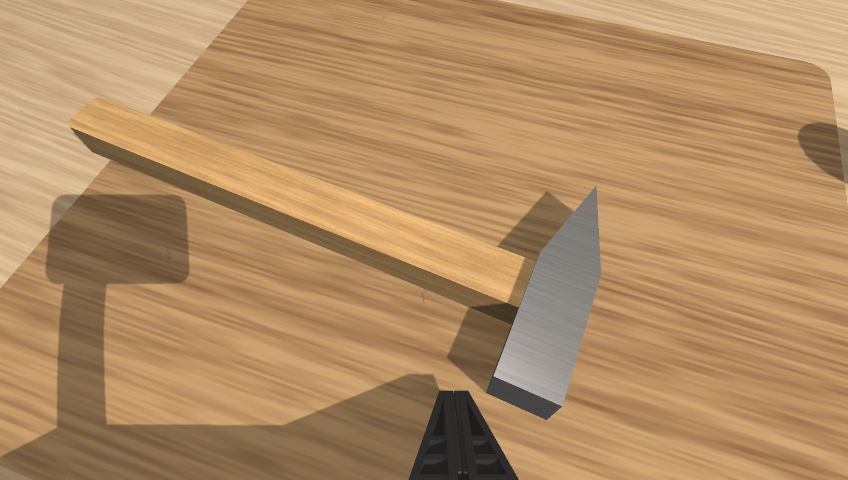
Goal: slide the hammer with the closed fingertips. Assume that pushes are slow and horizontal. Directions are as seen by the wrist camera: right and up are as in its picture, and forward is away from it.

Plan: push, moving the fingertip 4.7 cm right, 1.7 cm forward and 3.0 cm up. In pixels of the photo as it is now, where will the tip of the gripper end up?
(573, 315)

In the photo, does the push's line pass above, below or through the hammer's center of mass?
Below it

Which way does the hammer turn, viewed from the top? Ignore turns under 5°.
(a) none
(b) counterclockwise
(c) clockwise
b
